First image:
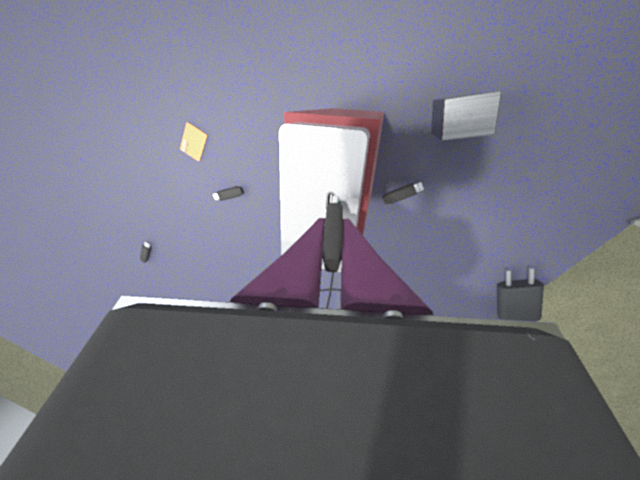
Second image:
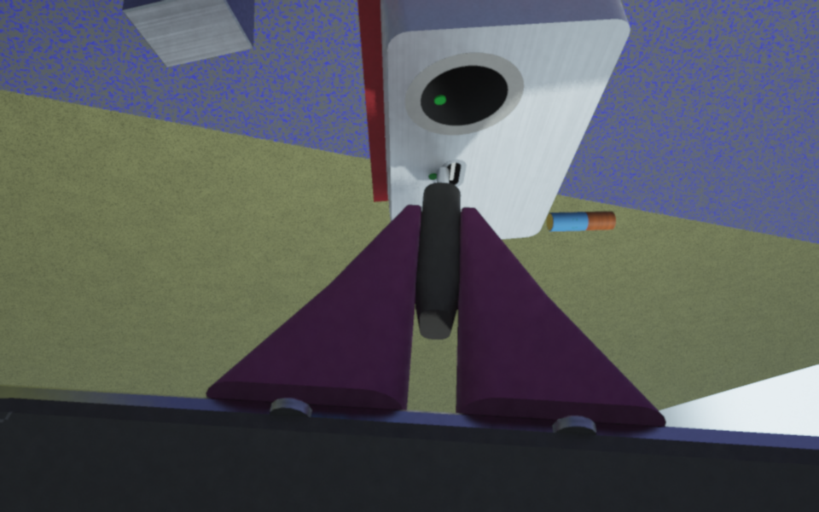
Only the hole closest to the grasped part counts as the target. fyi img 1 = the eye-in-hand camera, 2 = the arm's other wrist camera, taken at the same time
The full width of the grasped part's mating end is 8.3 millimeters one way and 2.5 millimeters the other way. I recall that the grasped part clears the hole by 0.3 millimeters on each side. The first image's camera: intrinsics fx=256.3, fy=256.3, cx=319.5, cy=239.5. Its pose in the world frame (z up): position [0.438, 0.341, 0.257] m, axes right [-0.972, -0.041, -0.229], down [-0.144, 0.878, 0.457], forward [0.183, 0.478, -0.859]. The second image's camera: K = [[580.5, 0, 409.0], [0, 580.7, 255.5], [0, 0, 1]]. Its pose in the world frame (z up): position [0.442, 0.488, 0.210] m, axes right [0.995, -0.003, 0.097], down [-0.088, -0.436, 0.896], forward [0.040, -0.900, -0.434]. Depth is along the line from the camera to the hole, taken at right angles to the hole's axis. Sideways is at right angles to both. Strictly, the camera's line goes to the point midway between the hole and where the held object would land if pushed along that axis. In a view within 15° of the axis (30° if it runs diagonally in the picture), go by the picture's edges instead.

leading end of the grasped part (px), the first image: [334, 202]
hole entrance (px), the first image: [330, 201]
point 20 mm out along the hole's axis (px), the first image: [321, 217]
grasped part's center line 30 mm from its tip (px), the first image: [332, 249]
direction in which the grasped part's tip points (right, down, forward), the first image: [0.07, -0.72, 0.69]
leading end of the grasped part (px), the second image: [442, 181]
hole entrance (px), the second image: [452, 174]
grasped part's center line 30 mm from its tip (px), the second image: [437, 288]
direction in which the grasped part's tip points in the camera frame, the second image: [0.07, -0.72, 0.69]
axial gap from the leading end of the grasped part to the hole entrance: 1 mm
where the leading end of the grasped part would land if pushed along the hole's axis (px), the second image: [441, 176]
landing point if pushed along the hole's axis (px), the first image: [335, 201]

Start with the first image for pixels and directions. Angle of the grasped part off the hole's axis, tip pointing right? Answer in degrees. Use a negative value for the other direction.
-16

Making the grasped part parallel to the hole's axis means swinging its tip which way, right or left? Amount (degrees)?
right, 16°

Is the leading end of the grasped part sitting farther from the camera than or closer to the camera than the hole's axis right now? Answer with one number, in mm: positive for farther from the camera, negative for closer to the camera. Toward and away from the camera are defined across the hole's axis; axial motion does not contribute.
-1

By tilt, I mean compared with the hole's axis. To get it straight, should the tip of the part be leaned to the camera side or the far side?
Lean it 13° to the far side.

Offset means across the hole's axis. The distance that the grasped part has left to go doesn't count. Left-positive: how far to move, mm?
2 mm

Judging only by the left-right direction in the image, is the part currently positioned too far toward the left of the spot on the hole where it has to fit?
No

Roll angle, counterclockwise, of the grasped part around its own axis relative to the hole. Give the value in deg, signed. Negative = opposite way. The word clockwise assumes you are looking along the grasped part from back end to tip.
1
